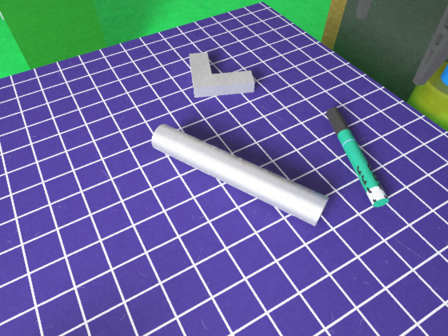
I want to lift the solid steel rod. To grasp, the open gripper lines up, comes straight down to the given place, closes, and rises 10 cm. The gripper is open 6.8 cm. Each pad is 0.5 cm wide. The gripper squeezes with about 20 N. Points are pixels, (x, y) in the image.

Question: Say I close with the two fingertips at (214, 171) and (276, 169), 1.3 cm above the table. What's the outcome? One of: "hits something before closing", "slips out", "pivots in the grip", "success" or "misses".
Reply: hits something before closing
